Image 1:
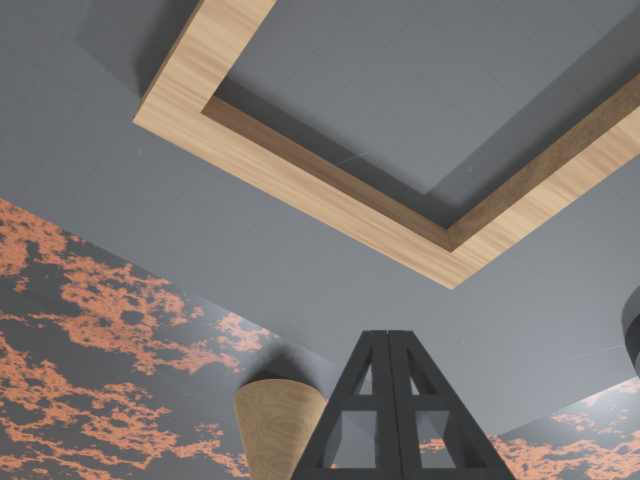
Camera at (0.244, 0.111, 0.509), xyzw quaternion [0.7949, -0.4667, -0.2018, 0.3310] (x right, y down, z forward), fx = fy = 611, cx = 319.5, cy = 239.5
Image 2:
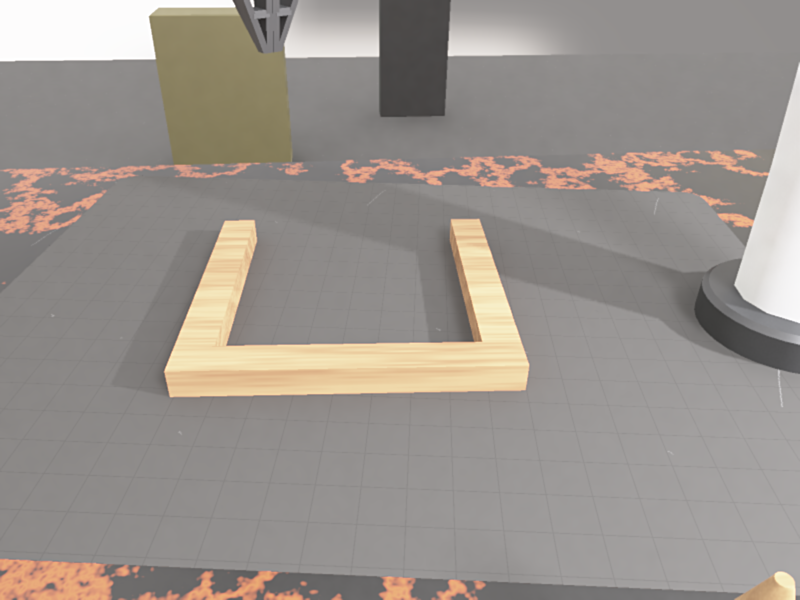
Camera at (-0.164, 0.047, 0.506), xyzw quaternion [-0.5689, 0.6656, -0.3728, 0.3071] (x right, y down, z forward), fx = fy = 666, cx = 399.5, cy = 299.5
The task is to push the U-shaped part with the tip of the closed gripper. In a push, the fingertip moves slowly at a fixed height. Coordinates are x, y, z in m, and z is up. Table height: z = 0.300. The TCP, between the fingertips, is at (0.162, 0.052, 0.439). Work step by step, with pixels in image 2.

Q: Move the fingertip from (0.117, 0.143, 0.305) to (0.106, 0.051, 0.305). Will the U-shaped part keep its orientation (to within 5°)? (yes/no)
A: Center of mass: (351, 311)
Path: (107, 359) to (295, 356)
Looking along the push, its line passes 0.036 m right of the center of mass.
Pushing on the right turns it counterclockwise.
Answer: no
